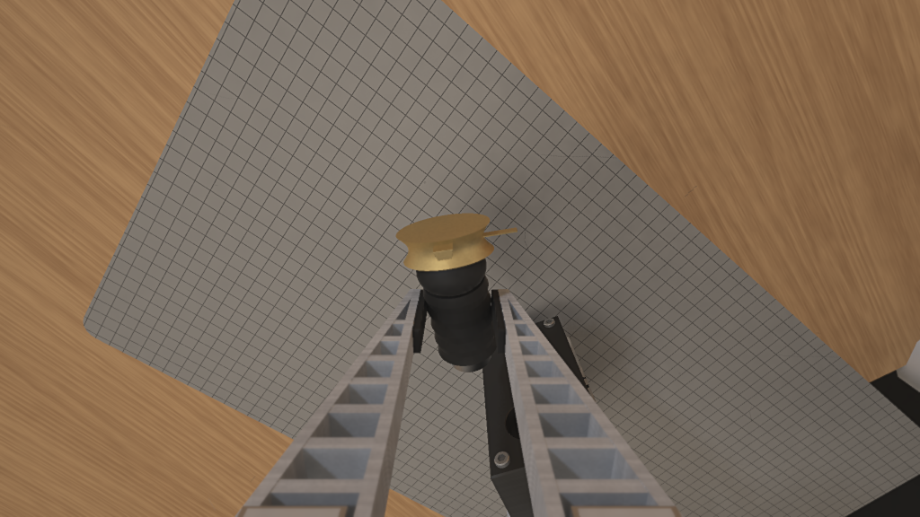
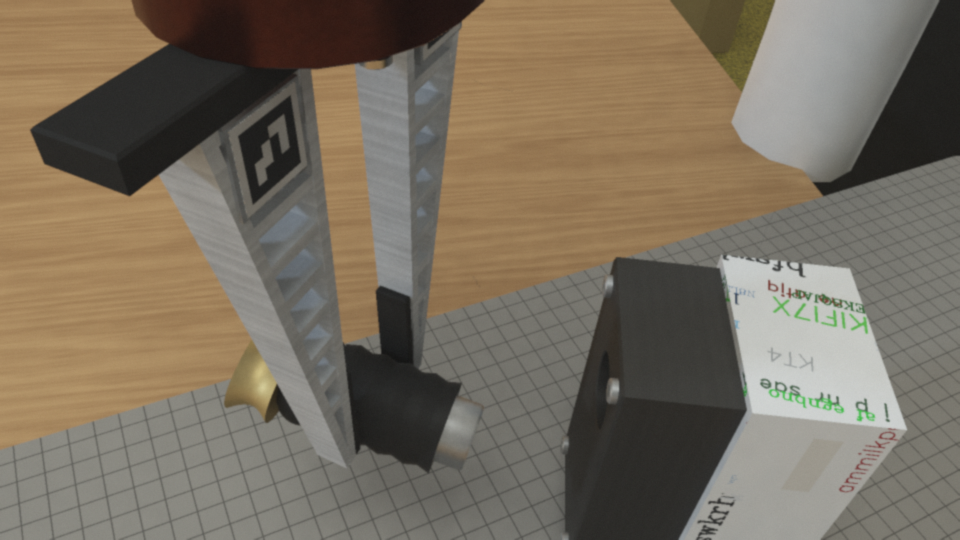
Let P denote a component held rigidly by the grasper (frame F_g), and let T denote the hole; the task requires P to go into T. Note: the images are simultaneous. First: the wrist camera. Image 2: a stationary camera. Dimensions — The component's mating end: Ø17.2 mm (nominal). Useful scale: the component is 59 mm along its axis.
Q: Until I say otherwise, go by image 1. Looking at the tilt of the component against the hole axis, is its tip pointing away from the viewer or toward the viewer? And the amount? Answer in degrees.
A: Away, 10°
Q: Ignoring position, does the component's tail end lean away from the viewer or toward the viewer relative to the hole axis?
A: Toward
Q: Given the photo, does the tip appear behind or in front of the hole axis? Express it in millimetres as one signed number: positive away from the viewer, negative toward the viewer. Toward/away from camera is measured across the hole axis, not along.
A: 11
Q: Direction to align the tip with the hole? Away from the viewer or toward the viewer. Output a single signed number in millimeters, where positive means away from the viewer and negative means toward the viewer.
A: -11
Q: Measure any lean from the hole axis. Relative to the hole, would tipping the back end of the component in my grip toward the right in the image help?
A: No
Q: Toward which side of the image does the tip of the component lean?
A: Left
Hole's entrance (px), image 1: [528, 418]
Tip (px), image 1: [470, 356]
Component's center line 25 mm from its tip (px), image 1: [460, 308]
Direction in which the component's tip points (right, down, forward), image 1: [0.17, 0.84, 0.51]
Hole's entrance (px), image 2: [601, 390]
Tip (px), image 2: [473, 438]
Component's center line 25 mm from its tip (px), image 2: [379, 402]
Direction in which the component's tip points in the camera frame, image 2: [0.94, 0.34, -0.05]
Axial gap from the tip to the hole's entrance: 31 mm
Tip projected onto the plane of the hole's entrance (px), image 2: [597, 451]
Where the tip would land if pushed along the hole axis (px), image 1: [496, 411]
